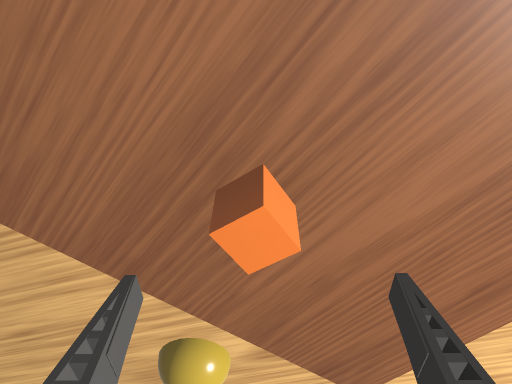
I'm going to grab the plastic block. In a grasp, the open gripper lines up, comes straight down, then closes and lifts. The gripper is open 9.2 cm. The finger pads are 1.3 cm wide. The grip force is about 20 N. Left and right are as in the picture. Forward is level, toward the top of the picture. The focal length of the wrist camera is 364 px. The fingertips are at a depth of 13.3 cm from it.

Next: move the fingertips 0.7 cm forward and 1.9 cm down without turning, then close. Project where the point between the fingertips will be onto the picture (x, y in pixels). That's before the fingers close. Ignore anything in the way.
(264, 237)

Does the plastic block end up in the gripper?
Yes
